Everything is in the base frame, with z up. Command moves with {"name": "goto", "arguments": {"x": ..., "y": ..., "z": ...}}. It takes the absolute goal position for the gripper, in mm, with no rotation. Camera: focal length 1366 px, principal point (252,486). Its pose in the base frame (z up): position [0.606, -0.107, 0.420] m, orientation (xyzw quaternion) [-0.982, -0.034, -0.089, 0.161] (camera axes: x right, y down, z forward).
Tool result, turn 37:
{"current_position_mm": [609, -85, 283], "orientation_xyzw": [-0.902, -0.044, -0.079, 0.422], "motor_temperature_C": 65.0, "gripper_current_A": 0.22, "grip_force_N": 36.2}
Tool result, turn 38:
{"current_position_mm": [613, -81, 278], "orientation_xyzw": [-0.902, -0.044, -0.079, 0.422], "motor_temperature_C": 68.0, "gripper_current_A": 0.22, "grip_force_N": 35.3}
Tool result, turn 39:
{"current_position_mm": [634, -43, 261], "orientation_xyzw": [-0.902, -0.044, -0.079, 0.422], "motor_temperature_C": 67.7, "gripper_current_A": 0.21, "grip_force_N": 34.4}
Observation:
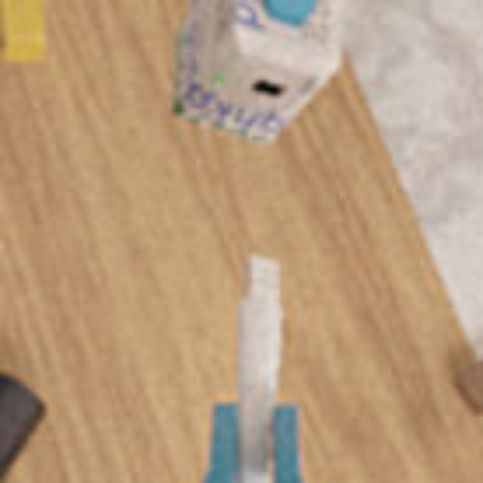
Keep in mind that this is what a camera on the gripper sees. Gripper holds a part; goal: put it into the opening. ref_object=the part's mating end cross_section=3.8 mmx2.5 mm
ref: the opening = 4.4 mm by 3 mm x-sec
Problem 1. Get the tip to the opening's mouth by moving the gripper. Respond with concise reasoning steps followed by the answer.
Now at [634, -43, 261]
Move by [0, 27, 0]
x: 634 + 0 = 634
y: -43 + 27 = -16
z: 261 + 0 = 261
Answer: {"name": "goto", "arguments": {"x": 634, "y": -16, "z": 261}}

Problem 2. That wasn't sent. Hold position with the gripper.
{"name": "goto", "arguments": {"x": 634, "y": -43, "z": 261}}
